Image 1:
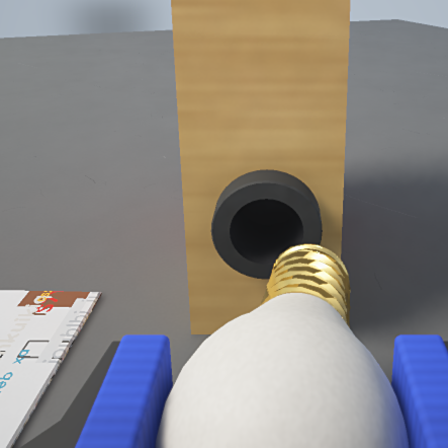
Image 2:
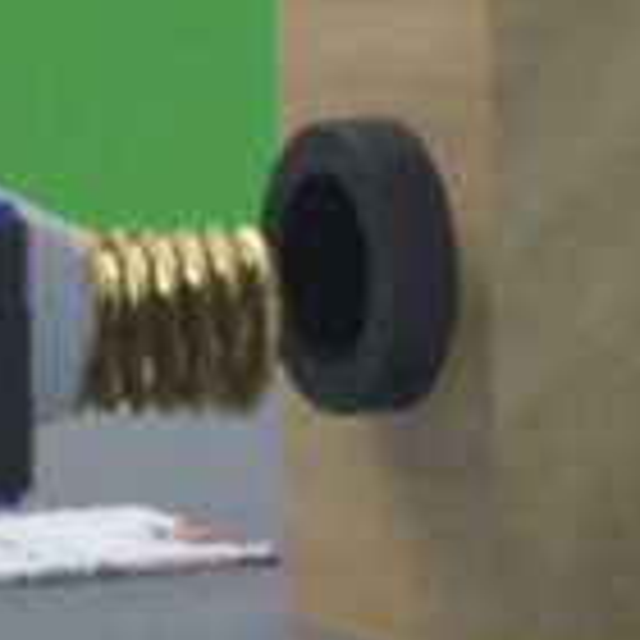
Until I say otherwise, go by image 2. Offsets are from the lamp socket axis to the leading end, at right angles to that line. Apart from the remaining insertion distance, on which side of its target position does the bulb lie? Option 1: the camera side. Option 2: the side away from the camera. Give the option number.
1

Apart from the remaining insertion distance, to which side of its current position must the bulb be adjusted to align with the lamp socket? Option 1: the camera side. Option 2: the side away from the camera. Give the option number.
2

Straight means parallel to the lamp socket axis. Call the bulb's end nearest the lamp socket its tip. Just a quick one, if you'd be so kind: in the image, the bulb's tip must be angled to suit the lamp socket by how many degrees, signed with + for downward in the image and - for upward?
-5°

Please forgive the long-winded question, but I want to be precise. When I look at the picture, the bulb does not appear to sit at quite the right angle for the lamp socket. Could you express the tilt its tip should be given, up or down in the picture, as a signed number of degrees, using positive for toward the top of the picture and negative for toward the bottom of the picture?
+5°

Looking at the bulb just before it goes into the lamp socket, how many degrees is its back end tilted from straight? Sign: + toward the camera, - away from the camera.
-9°

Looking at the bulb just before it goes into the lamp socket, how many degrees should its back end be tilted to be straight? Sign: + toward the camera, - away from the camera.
+9°

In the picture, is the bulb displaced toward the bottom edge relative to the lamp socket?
Yes

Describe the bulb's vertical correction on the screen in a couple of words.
Move it up

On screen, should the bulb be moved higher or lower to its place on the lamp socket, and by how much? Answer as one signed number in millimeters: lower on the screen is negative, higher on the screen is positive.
+4.4 mm
